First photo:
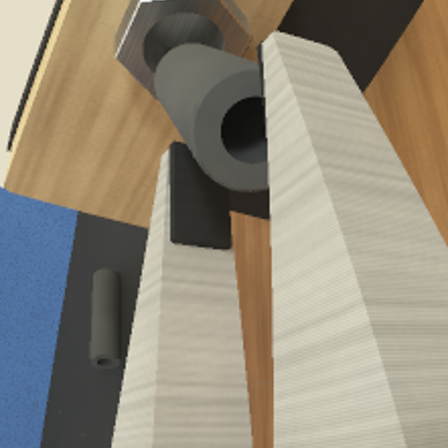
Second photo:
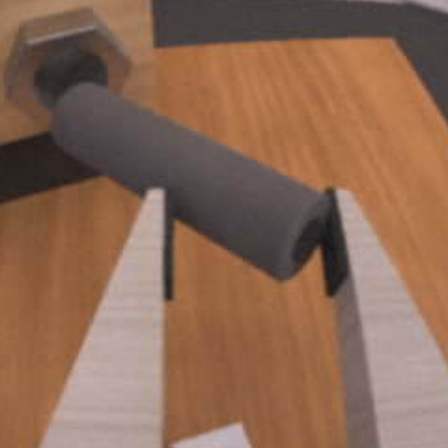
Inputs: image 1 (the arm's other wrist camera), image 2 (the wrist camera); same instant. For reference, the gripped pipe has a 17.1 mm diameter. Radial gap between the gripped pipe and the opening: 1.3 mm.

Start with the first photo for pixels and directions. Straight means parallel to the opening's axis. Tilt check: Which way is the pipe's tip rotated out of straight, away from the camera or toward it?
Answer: The tip is rotated 29° away from the camera.
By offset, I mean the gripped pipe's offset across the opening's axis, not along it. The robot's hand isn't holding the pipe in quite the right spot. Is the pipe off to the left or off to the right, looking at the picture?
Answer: It's off to the right.
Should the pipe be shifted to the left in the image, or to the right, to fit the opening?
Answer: It should be shifted to the left.
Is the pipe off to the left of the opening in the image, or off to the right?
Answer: It's off to the right.
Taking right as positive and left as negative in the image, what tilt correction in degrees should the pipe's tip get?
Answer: 7°
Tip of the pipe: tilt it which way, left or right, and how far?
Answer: 7° to the right
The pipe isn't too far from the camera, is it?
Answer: Yes, it is.
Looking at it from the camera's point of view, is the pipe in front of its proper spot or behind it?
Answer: behind
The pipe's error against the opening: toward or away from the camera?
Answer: Away
